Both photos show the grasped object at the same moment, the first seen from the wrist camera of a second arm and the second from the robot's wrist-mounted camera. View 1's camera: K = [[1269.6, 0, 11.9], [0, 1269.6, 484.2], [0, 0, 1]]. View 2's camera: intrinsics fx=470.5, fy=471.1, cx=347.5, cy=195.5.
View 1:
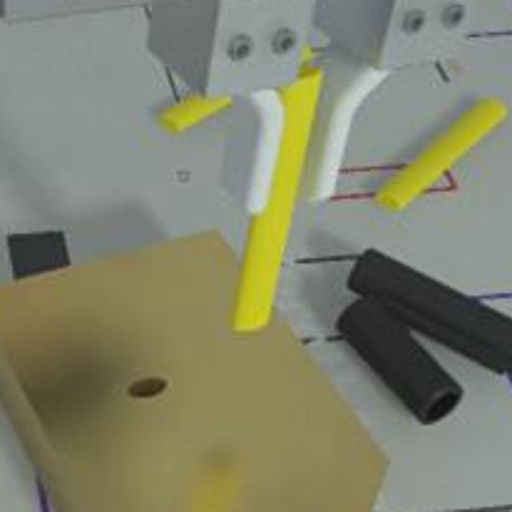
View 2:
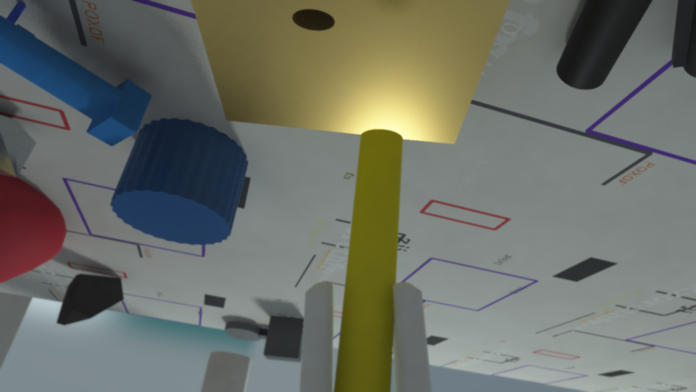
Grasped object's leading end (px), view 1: (248, 323)
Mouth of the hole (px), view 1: (147, 387)
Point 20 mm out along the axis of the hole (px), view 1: (155, 321)
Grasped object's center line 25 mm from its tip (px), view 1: (268, 227)
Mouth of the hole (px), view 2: (313, 20)
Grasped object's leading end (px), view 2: (382, 134)
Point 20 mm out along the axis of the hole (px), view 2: (299, 90)
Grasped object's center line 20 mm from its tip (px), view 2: (375, 221)
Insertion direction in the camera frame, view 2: [0.10, -0.86, 0.50]
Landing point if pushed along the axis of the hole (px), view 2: (388, 59)
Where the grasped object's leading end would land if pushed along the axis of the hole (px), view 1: (234, 395)
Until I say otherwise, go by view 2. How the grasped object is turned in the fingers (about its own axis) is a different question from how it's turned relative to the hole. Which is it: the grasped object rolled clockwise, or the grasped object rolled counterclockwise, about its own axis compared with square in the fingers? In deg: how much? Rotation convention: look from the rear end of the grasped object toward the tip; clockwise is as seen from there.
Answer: 0°
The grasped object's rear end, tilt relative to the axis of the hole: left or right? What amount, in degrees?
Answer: 0°
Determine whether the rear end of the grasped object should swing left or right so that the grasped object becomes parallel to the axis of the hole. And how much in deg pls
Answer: 0°
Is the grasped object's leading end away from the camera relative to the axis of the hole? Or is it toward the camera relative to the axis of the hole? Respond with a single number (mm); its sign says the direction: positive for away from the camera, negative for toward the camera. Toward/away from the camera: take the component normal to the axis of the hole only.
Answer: 7.6
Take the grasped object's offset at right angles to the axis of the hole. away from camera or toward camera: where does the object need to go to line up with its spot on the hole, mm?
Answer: toward camera, 7.6 mm
